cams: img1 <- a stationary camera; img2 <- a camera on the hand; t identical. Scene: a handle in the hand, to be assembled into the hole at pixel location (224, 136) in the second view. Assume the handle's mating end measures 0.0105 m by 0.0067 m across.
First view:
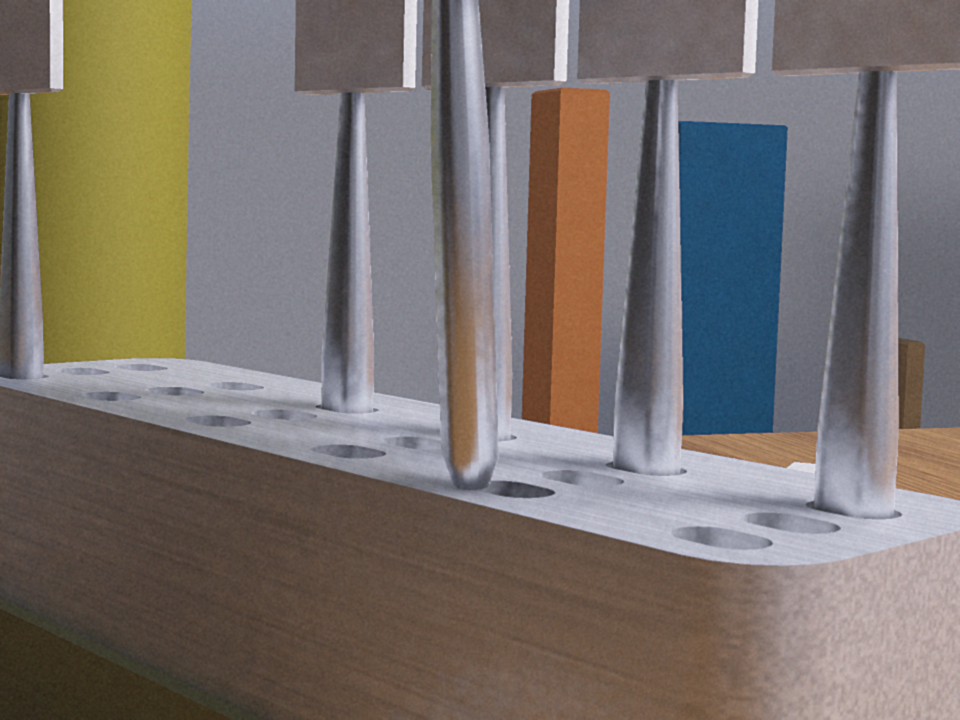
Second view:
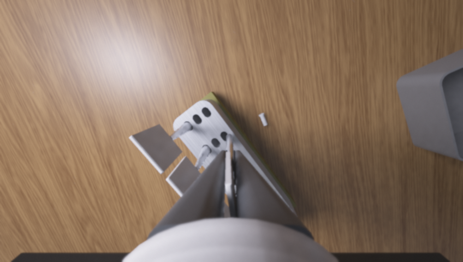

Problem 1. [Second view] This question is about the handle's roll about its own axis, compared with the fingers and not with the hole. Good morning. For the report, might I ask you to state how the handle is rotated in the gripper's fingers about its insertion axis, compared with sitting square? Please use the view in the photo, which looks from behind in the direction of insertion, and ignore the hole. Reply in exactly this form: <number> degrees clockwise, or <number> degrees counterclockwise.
7 degrees counterclockwise
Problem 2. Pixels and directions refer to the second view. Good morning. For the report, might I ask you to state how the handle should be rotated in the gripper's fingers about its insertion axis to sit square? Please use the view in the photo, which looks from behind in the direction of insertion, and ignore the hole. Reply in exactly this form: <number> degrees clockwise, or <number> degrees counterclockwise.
7 degrees clockwise
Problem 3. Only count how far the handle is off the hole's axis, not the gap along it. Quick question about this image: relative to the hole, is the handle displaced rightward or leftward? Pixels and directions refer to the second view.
It's displaced rightward.
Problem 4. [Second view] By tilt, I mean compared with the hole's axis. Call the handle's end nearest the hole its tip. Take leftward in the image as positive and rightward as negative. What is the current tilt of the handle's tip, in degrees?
3°
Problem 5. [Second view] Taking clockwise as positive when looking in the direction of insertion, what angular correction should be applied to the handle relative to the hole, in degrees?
-29°
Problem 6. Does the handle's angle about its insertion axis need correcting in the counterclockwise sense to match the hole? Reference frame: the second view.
Yes.
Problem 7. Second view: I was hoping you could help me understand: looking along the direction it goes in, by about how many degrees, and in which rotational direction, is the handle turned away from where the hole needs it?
29° clockwise
